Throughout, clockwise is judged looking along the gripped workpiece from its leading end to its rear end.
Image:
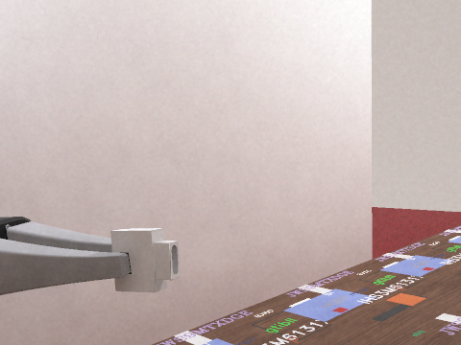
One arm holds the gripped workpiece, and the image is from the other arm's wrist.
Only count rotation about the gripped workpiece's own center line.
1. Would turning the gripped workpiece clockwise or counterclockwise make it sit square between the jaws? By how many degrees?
6.5° counterclockwise
